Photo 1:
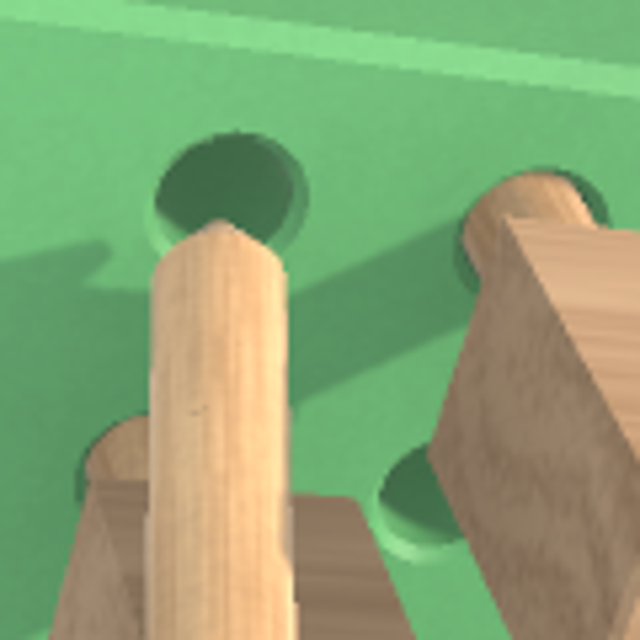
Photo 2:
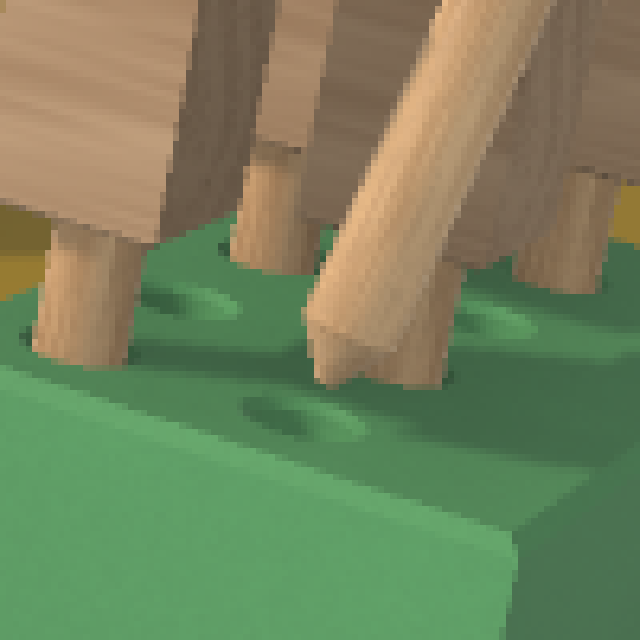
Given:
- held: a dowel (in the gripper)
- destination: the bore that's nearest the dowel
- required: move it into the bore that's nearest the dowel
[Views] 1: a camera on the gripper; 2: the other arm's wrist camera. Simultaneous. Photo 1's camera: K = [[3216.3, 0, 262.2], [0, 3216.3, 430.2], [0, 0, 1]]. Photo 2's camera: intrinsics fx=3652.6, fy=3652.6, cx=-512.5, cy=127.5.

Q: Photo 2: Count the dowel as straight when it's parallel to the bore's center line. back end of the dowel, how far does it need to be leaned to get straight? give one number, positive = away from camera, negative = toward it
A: -8°
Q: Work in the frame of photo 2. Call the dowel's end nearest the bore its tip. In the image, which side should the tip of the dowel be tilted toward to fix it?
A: Right
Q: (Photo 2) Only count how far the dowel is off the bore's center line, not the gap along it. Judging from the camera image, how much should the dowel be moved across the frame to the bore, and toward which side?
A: 1 mm toward the left
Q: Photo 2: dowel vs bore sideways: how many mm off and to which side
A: 1 mm, right
